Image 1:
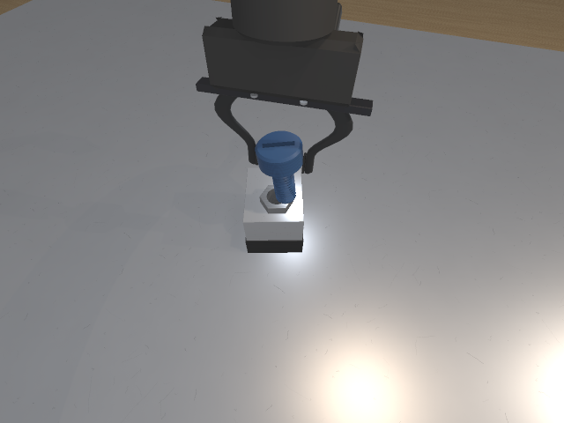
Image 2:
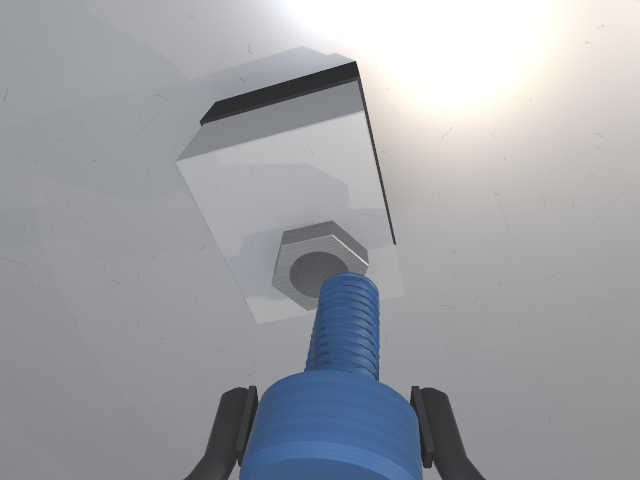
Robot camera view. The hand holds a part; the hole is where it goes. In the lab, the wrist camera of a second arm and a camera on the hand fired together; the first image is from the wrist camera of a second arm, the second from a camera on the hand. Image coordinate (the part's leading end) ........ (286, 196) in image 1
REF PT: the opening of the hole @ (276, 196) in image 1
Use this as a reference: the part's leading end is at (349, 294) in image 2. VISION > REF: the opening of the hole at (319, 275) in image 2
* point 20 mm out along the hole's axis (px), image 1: (276, 183)
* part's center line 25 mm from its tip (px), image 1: (283, 178)
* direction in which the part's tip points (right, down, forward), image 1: [0.11, 0.60, 0.79]
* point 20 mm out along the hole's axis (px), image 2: (317, 318)
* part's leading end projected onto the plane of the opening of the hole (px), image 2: (349, 282)
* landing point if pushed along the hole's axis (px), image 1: (286, 200)
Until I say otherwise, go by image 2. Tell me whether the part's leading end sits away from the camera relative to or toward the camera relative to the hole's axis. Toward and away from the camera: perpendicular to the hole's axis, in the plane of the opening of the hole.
away
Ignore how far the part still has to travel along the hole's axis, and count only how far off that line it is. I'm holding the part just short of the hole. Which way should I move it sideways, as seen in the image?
Left.
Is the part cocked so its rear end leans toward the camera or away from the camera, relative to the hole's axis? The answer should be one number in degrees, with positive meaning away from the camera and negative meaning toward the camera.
0
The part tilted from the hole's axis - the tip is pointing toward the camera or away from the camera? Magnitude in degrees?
0 degrees
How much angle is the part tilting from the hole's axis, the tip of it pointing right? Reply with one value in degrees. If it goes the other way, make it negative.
6
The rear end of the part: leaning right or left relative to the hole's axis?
left
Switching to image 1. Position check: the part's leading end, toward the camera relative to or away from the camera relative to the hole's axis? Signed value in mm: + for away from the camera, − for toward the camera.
-5.2
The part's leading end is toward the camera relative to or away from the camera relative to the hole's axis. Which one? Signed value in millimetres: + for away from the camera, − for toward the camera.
-5.2
